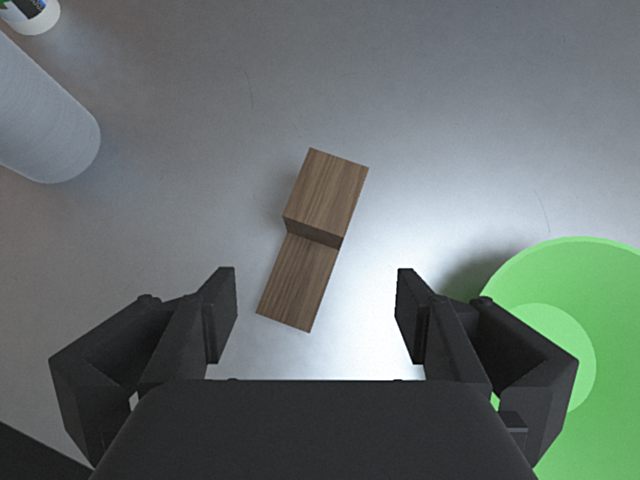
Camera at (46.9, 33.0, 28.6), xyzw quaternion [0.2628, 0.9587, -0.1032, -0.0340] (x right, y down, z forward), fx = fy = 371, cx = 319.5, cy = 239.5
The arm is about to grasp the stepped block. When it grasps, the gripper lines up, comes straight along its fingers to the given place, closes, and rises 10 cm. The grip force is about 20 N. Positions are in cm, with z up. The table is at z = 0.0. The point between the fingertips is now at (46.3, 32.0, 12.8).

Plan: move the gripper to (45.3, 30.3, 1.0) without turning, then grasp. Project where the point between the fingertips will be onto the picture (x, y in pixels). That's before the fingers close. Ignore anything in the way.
(316, 278)

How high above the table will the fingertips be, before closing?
1.0 cm

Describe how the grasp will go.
A finger hits the stepped block on the way in.

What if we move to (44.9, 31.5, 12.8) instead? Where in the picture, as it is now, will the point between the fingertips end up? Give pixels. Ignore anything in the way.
(337, 265)

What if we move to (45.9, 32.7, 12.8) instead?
(332, 302)

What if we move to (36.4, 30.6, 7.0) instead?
(442, 198)

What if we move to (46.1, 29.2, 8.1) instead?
(293, 254)
